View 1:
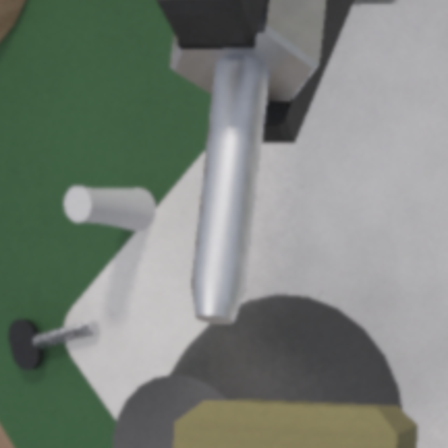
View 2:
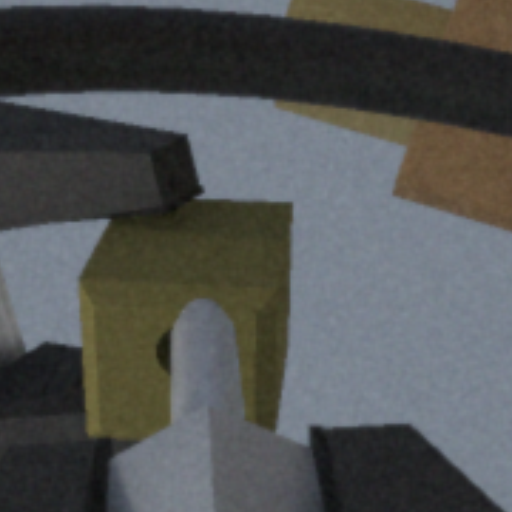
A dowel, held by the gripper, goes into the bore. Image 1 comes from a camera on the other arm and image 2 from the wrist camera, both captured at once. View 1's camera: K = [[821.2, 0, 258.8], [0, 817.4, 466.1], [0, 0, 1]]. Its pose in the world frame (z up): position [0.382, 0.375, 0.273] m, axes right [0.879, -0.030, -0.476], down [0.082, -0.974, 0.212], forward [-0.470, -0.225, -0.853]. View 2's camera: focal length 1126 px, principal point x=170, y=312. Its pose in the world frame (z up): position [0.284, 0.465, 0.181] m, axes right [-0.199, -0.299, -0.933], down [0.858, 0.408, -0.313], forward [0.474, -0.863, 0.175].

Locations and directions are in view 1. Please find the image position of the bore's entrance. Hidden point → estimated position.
x=284, y=402
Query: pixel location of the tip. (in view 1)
x=214, y=319
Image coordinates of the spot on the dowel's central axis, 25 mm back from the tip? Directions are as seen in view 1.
x=239, y=95
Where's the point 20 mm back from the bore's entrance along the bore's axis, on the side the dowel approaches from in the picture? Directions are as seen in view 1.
x=292, y=202
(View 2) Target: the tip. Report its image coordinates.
x=202, y=317
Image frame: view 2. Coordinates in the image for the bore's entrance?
x=187, y=353
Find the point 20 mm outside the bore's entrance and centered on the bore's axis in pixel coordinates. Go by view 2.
x=155, y=459
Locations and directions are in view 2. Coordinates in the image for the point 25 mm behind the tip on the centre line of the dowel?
x=211, y=473
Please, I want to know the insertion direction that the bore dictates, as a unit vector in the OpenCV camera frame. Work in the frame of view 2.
[0.16, -0.45, 0.88]
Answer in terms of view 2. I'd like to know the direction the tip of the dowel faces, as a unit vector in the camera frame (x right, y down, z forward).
[0.00, -0.47, 0.88]
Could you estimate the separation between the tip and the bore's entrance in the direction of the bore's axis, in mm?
8 mm
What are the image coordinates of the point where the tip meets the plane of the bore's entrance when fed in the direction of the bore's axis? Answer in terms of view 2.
x=213, y=280
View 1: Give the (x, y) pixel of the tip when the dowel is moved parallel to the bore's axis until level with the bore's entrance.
x=211, y=398
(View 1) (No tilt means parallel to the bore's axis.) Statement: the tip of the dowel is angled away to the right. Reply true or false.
false
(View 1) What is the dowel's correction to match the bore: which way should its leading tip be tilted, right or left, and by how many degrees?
Right, 4 degrees
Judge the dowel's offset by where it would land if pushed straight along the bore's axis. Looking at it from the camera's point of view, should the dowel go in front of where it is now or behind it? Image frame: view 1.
front
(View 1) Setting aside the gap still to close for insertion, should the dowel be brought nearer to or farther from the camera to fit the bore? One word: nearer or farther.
nearer
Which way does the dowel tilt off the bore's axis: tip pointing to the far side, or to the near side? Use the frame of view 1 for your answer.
near side
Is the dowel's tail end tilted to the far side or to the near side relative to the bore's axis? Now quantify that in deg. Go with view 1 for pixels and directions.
far side, 9 degrees
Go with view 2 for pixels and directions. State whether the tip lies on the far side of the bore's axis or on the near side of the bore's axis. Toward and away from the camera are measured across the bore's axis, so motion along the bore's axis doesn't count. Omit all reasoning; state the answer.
near side
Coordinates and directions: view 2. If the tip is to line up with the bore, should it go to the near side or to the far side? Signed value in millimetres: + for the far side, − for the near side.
9
